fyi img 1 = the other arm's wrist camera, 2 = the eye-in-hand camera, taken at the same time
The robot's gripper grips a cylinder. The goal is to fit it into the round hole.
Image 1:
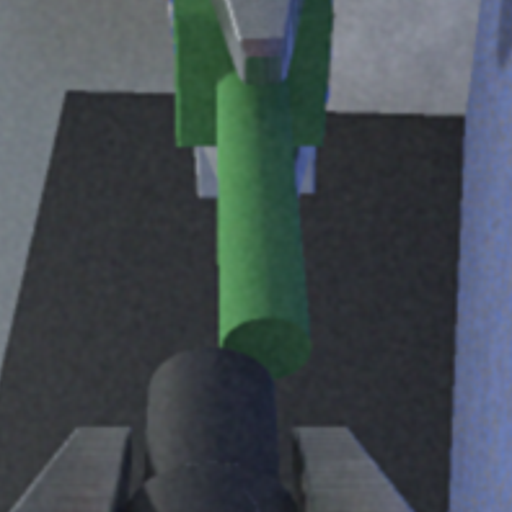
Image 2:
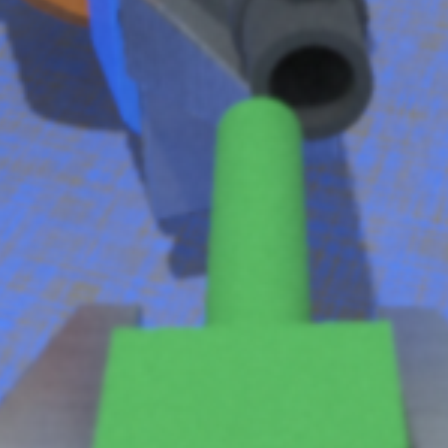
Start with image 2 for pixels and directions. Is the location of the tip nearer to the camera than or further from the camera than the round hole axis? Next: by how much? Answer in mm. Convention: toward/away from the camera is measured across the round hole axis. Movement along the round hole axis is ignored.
further, 5 mm

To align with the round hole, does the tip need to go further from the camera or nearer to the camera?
nearer

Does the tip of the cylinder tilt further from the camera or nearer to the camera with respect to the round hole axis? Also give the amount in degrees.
further, 1°

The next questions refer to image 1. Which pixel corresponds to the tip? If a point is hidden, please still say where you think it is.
[265, 349]

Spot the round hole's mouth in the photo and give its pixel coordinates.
[212, 393]

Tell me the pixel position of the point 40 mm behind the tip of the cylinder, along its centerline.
[253, 110]

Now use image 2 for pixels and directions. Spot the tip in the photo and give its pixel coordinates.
[259, 137]

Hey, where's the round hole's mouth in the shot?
[312, 86]

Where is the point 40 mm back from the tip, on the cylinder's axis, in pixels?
[257, 383]

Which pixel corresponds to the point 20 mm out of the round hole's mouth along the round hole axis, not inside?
[332, 185]

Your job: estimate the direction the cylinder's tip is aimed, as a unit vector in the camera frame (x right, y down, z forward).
[0.02, -0.50, 0.87]

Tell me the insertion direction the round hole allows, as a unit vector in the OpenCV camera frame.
[-0.04, -0.50, 0.87]

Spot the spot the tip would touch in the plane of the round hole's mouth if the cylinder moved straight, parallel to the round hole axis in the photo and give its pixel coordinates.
[258, 135]

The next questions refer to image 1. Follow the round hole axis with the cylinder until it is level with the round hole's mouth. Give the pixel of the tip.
[265, 352]

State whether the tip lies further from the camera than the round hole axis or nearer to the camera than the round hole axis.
nearer

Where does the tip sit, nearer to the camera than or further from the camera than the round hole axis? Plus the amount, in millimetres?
nearer, 5 mm

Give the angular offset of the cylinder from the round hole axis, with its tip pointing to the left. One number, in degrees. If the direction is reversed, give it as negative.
0
